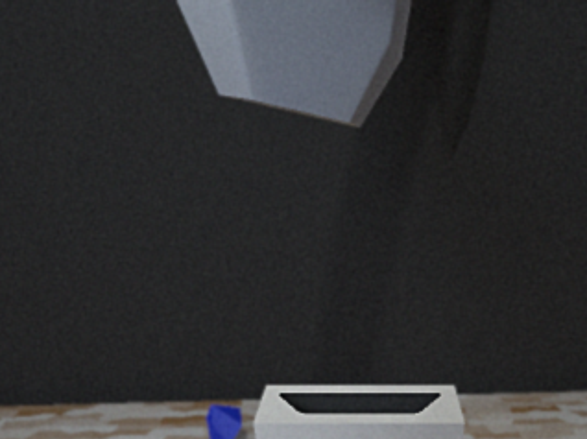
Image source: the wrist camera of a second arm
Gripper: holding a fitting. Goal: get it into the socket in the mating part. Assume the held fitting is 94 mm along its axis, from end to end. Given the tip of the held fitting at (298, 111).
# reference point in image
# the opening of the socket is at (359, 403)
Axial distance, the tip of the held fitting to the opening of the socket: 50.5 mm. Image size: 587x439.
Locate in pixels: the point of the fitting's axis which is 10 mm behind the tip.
(305, 27)
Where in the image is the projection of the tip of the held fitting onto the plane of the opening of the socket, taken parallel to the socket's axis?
(318, 400)
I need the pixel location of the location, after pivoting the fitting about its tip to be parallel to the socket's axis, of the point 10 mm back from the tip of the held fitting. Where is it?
(292, 25)
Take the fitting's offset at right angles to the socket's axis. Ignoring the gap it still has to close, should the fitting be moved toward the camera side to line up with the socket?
Yes
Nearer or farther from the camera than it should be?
farther
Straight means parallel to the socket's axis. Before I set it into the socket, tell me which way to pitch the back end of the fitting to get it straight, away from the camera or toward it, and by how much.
Toward the camera by 5°
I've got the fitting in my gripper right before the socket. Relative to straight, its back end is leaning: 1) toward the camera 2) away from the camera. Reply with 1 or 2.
2
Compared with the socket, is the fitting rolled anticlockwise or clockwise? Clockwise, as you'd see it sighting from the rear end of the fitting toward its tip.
Anticlockwise
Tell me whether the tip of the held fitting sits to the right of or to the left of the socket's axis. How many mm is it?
8.6 mm left
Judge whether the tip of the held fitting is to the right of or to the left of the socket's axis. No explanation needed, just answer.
Left
